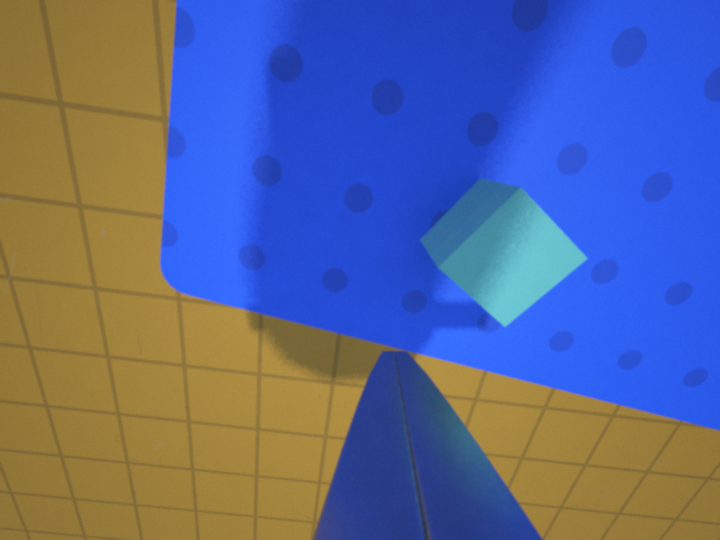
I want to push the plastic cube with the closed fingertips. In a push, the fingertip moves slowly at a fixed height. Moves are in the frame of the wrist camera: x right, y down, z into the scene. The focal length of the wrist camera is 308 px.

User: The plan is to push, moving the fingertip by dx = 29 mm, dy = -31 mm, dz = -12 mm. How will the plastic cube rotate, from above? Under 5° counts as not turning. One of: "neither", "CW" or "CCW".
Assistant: neither

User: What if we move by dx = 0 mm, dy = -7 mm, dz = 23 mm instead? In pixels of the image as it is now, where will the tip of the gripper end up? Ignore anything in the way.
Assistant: [388, 329]
